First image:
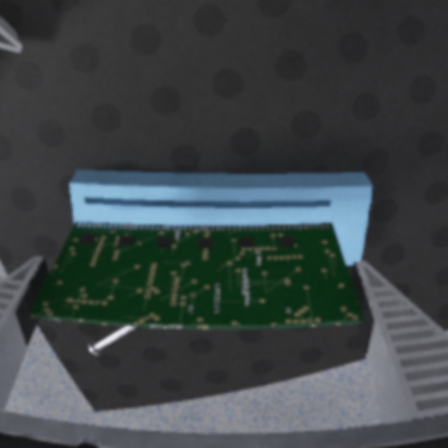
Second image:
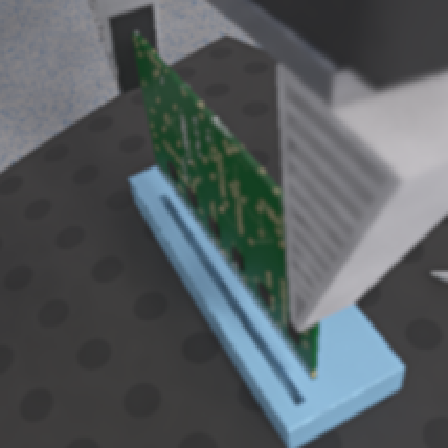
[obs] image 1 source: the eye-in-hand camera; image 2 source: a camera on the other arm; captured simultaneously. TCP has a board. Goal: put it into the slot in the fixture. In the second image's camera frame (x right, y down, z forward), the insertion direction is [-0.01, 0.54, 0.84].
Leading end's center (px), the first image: (202,226)
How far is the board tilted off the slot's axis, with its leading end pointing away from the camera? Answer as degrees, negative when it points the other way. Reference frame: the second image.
1
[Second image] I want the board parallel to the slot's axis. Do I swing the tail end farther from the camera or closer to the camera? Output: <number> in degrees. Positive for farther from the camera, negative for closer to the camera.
1
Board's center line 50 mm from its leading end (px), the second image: (208,123)
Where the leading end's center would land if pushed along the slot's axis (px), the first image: (203,209)
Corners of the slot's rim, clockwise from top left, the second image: (159,198), (167,194), (304,398), (294,403)
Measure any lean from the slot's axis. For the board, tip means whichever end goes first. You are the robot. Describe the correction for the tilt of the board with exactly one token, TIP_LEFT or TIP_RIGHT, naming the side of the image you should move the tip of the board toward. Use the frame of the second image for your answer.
TIP_RIGHT
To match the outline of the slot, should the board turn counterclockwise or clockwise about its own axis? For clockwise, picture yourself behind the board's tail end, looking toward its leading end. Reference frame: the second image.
Clockwise
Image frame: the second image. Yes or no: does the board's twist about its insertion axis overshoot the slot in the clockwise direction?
No
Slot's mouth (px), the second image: (220,284)
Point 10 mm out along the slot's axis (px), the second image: (216,263)
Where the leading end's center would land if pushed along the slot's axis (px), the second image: (229,284)
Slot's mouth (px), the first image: (207,204)
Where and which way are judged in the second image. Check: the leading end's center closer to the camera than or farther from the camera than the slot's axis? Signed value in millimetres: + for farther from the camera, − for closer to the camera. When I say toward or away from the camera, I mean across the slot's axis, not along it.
-0.9
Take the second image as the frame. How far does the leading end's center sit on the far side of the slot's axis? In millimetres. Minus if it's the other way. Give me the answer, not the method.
-0.9
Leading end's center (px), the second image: (224,258)
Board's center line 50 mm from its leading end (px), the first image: (193,318)
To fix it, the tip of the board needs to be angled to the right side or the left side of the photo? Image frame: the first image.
It needs to be angled to the left side.
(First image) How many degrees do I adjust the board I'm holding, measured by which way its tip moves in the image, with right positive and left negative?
-2°
